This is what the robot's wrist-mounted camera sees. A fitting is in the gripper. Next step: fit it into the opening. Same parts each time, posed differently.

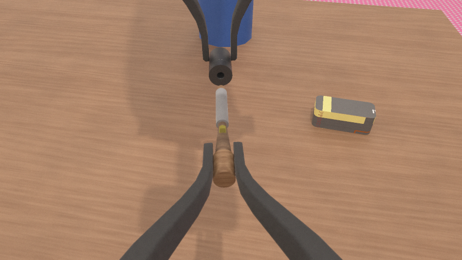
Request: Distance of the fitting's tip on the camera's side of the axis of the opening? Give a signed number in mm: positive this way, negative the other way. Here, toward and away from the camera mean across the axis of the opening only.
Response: 0.0
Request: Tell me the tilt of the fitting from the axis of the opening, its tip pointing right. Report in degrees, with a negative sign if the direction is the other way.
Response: 0
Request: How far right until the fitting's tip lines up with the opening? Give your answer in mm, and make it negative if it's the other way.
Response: 0.0
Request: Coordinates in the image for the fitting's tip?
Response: [221, 87]

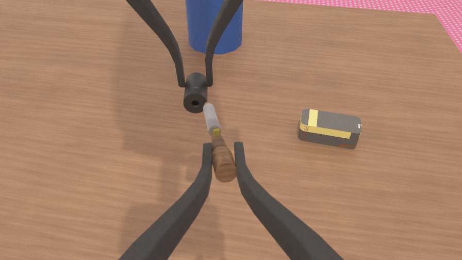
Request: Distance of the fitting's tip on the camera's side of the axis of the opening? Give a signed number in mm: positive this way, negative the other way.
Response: 2.0
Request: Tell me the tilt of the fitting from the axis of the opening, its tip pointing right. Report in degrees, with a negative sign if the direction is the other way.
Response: -6
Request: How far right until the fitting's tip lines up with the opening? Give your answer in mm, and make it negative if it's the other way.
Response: -7.0
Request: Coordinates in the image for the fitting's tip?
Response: [207, 104]

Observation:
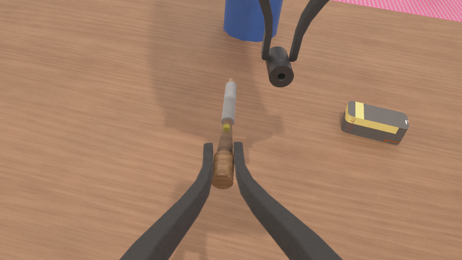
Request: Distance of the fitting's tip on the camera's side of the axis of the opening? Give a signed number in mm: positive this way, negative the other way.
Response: 5.7
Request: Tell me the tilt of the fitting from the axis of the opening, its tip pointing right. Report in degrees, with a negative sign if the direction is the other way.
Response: 5
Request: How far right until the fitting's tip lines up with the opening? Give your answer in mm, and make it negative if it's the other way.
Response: 27.3
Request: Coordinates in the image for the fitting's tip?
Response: [231, 80]

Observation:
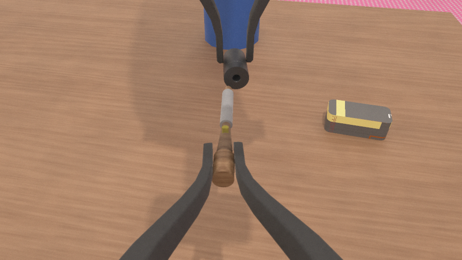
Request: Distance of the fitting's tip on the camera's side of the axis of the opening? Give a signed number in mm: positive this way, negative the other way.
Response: -5.4
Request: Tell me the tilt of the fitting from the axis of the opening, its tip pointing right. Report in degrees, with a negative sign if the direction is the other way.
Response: 4
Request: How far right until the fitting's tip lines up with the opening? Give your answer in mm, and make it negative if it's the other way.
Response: 5.0
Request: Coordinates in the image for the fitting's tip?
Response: [228, 88]

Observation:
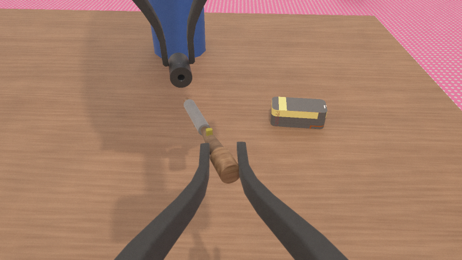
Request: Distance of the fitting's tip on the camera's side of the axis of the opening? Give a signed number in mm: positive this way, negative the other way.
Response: -0.6
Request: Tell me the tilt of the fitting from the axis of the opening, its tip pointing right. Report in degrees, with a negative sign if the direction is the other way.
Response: -10
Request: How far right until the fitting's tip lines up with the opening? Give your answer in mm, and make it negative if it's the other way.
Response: -1.0
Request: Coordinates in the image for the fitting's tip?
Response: [186, 100]

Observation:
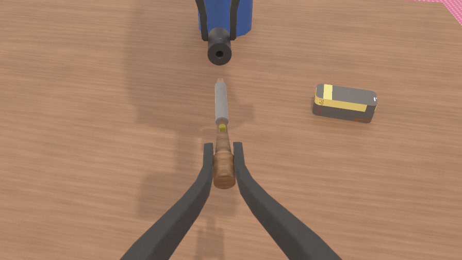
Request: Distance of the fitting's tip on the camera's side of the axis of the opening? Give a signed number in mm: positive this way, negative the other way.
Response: -6.8
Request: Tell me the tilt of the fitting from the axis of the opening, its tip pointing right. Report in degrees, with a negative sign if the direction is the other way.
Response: 0
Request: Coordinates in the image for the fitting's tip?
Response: [220, 80]

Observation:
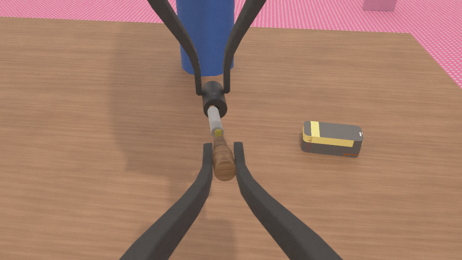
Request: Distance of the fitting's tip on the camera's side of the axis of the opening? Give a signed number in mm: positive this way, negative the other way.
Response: 2.2
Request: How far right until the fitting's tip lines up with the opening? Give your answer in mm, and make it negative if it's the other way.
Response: 1.7
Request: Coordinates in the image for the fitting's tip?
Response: [212, 108]

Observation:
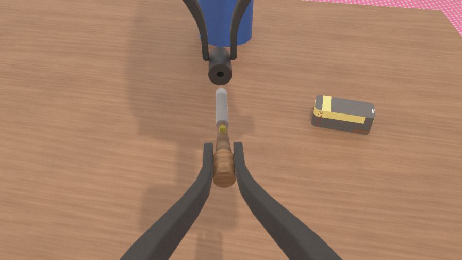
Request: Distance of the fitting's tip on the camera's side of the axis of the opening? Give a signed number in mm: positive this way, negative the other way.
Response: 0.1
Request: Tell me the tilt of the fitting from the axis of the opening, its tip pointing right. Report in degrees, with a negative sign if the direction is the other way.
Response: 0
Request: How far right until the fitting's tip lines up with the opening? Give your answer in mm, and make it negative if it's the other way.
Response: -0.2
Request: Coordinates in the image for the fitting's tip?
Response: [221, 87]
